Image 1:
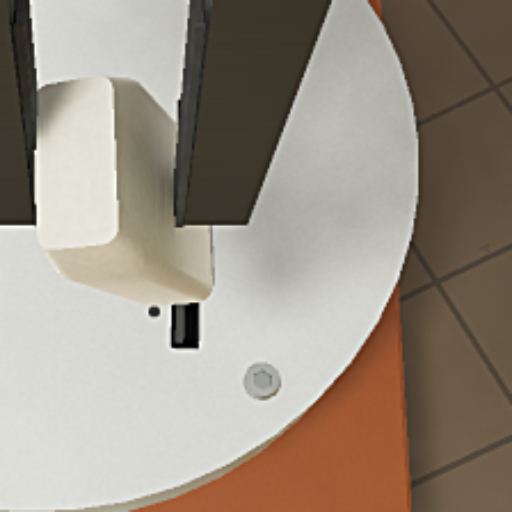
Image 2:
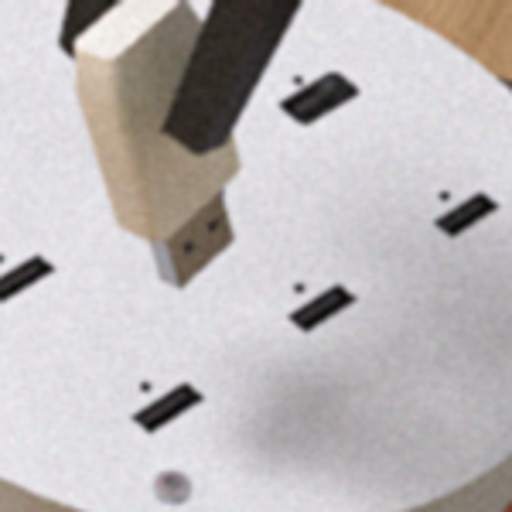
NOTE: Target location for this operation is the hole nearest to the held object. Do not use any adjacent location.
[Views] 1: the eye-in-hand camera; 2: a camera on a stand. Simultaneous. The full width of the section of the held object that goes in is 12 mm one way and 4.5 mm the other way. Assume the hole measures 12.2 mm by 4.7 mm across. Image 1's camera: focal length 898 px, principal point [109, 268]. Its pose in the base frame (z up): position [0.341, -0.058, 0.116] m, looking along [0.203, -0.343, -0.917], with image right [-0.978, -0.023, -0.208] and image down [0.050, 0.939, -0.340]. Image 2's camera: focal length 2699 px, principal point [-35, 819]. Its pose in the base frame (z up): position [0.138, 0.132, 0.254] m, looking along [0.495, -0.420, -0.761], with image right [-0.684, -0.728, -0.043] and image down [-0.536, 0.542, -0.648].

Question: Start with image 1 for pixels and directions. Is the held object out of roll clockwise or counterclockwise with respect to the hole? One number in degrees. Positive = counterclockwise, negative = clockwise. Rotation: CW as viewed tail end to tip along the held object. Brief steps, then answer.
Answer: Across its tip, its midline runs from [194, 199] to [198, 288]
Matched to the hole, that would run from [196, 198] to [196, 288]
So it's rolled about 3° counterclockwise
Answer: 3

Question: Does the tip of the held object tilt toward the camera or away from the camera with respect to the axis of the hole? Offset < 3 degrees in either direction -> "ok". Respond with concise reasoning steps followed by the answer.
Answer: Tip at [196, 243]
30 mm back along its center line: [123, 194]
If it were straight, that would be at [213, 134]
The difference has a component of 63.5 px toward the camera
At about 8.95 px/mm, that's 63.5 / 8.95 = 7.1 mm
Its tail end leans asin(7.1 / 30) = 14° that way, so its tip points away from the camera
Answer: Away

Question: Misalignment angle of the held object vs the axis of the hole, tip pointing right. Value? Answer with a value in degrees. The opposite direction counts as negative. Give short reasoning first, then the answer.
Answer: Tip at [196, 243]
30 mm back along its center line: [123, 194]
If it were straight, that would be at [213, 134]
The difference has a component of 80.0 px left
At about 9.95 px/mm, that's 80.0 / 9.95 = 8.0 mm
Its tail end leans asin(8.0 / 30) = 15° that way, so its tip points right
Answer: 15

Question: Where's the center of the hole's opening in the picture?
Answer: [185, 313]

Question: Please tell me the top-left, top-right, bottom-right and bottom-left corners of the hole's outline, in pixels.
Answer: [172, 278], [200, 279], [199, 349], [170, 348]

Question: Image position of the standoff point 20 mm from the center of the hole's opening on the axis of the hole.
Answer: [191, 273]

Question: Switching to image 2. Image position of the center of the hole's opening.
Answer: [168, 407]

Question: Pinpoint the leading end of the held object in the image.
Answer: [197, 261]

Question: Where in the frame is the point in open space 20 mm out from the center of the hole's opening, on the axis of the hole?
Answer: [186, 318]

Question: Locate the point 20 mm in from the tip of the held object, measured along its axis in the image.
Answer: [167, 153]

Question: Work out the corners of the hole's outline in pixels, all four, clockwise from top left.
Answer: [129, 416], [185, 380], [206, 398], [150, 435]

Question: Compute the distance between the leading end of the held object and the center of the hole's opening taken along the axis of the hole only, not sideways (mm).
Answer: 31.9 mm

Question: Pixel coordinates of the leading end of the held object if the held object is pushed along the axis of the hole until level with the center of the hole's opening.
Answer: [168, 407]

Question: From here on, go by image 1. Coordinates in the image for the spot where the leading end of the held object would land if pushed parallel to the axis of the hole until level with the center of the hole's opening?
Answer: [185, 313]
